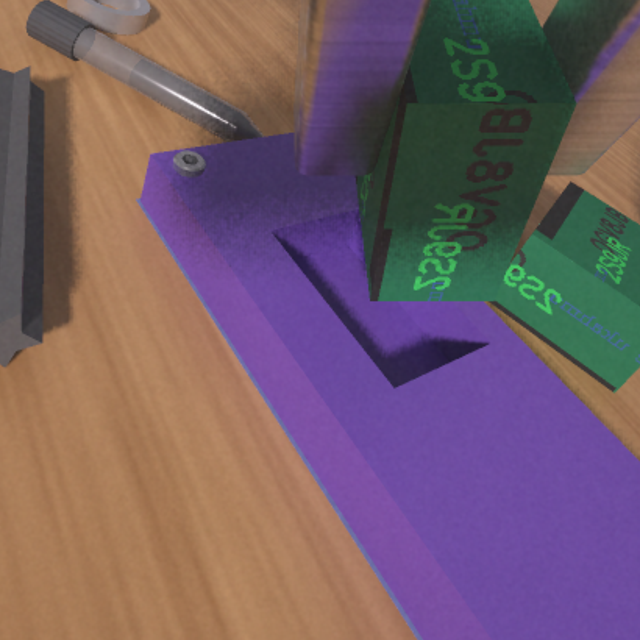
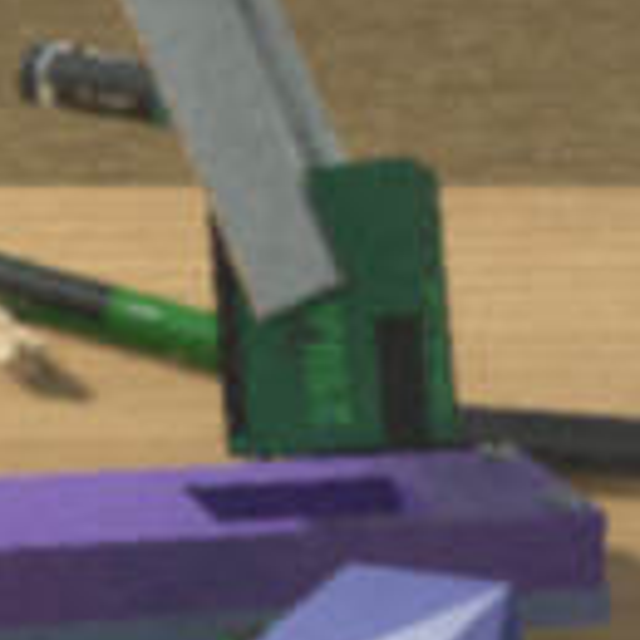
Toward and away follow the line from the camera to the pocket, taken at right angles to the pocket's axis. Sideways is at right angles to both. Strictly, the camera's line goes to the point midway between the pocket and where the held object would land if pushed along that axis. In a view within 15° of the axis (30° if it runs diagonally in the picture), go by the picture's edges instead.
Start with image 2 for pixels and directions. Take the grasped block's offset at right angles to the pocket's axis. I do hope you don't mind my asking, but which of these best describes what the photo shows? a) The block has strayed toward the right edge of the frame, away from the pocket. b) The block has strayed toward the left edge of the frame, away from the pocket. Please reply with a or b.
a
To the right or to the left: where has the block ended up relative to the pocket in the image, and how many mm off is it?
To the right, 5.7 mm
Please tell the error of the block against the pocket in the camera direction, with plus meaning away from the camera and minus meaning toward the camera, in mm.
-6.8 mm
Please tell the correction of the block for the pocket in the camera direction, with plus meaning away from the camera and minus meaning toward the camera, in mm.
+6.8 mm
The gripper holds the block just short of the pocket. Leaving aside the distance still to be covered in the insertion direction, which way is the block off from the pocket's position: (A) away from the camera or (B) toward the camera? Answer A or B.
B
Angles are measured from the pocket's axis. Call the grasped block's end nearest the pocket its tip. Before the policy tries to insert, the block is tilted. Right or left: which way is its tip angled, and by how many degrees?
Right, 6 degrees
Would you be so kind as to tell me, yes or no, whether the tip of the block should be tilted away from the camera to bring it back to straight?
Yes
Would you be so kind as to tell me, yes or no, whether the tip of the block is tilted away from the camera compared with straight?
No
